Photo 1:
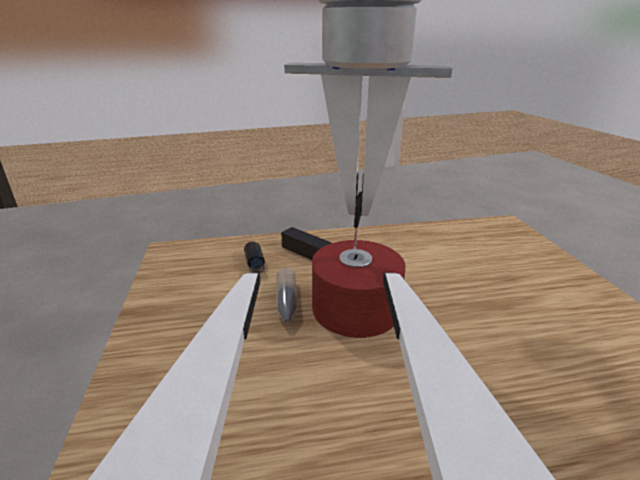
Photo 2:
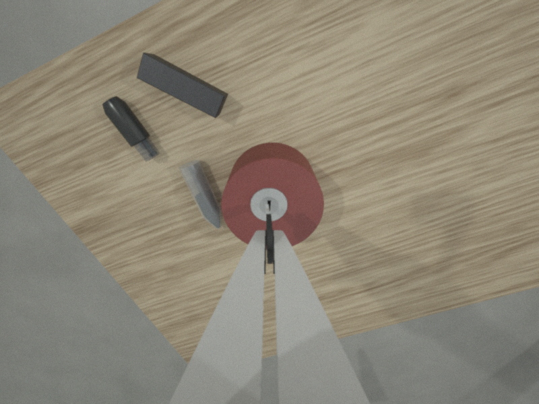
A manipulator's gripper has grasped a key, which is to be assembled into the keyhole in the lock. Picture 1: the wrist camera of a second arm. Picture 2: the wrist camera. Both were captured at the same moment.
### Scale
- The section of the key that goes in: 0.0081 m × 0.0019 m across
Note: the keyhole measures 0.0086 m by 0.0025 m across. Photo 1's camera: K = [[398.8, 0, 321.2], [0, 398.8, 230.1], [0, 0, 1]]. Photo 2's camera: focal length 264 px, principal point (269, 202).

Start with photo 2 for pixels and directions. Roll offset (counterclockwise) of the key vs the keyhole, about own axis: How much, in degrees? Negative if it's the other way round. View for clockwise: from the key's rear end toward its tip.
4

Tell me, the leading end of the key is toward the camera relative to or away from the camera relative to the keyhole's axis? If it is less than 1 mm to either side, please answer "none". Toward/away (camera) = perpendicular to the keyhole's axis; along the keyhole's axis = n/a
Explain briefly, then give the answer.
Photo 2: tip at (267, 205), keyhole at (268, 205)
Photo 1: tip at (355, 247), keyhole at (355, 257)
Let g be the gap along the axis, d the offset away from photo 2's camera, and s the offset to the right in photo 2
s ≈ -1.3 mm
In photo 2 it looks 0.2 mm out along the axis: 0.45 g + 0.89 d + 0.01 s = 0.2
In photo 1 it looks 7.6 mm out along the axis: 0.86 g - 0.51 d - 0.06 s = 7.6
Solving: g = 6.8 mm, d = -3.2 mm
Answer: Toward

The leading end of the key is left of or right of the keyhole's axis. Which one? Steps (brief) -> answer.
Tip at (267, 205), keyhole at (268, 205)
Gap along the axis ≈ 6.8 mm
Pushed straight in, it lands at (267, 201)
Its miss has a component of 1.8 px left
Scale that way ≈ 1.39 px/mm
Offset = 1.8 / 1.39 = 1.3 mm
Answer: Left

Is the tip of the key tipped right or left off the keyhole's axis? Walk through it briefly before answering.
Tip at (267, 205)
30 mm back along its center line: (268, 232)
If it were straight, that would be at (266, 229)
The difference has a component of 2.2 px right
At about 1.68 px/mm, that's 2.2 / 1.68 = 1.3 mm
Its rear end leans asin(1.3 / 30) = 2° that way, so its tip points left
Answer: Left

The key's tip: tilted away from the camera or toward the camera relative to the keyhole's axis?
Toward

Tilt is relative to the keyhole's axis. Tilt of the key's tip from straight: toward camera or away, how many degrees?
Toward, 5°

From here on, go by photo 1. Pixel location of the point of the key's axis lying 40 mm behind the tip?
(358, 204)

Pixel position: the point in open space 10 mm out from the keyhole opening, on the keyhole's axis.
(356, 246)

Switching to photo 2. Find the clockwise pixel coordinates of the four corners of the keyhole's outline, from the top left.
(267, 200), (271, 200), (270, 211), (266, 210)

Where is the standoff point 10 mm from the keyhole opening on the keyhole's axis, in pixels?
(268, 212)

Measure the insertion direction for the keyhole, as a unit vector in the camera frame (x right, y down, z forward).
[0.00, -0.44, 0.90]

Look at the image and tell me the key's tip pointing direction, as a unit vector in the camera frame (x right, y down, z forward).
[-0.04, -0.52, 0.86]

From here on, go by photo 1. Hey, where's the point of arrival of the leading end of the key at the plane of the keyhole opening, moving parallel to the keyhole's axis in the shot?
(354, 254)
